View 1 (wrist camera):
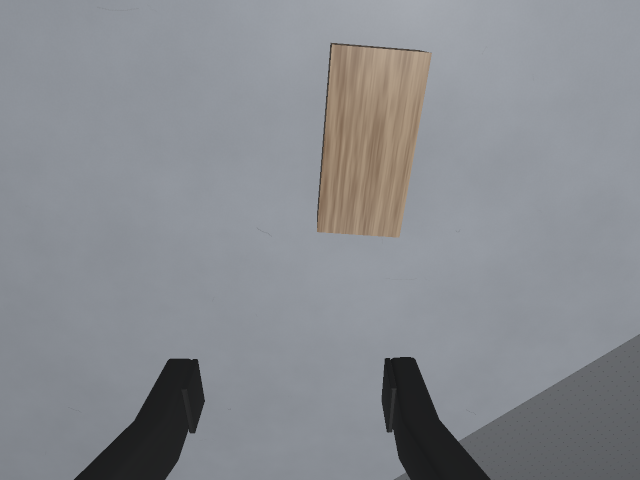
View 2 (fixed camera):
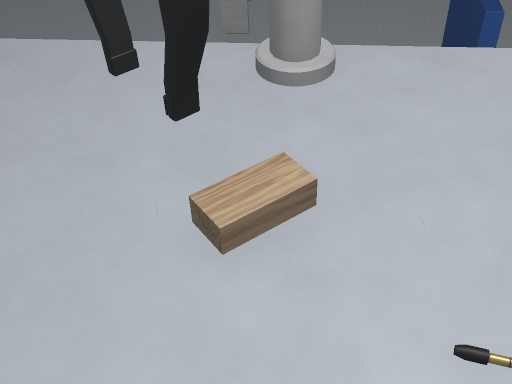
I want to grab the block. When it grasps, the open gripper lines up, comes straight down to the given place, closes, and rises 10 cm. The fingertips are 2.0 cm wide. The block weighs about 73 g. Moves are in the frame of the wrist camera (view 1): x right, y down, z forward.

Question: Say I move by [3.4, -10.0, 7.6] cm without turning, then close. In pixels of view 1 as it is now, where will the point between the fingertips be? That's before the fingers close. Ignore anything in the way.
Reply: [366, 144]

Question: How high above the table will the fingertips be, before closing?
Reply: 1.4 cm

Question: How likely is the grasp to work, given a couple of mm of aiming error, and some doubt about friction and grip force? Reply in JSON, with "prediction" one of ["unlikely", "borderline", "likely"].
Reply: {"prediction": "likely"}
